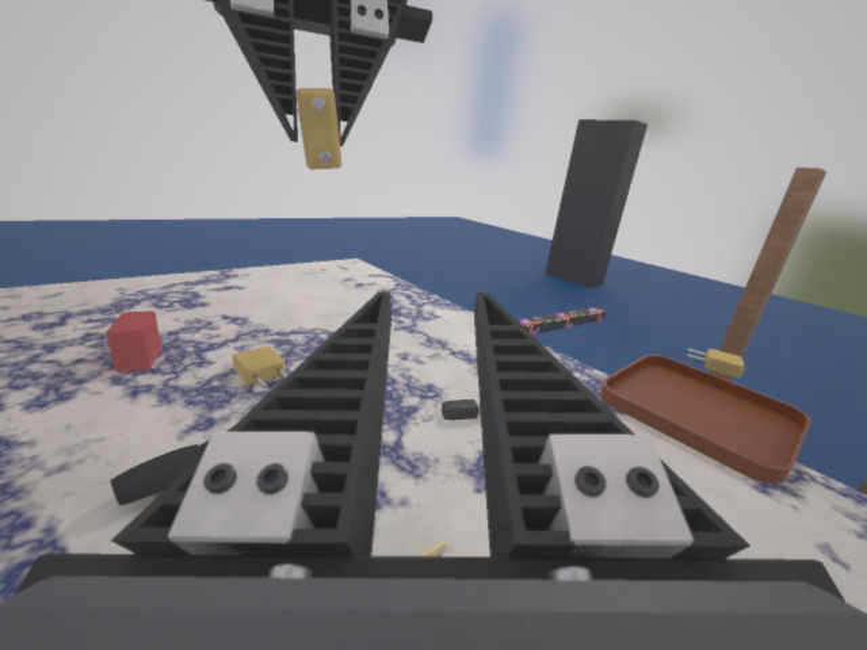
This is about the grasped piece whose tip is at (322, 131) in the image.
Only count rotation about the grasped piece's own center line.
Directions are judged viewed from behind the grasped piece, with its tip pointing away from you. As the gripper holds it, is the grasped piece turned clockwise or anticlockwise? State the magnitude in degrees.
7 degrees clockwise
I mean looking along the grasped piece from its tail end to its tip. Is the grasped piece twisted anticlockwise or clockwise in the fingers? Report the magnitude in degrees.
7 degrees clockwise
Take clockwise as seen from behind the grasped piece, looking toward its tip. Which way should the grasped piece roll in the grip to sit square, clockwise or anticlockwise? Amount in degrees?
7 degrees anticlockwise
